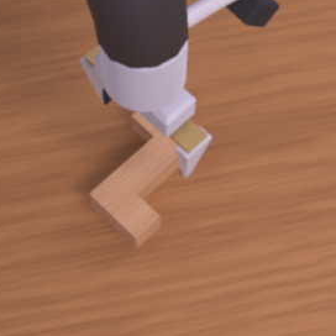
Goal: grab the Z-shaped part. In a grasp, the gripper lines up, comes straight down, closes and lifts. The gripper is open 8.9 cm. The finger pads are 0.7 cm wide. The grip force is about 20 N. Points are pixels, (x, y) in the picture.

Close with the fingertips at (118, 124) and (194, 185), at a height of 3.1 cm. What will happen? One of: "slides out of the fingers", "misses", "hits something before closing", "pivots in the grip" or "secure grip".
misses
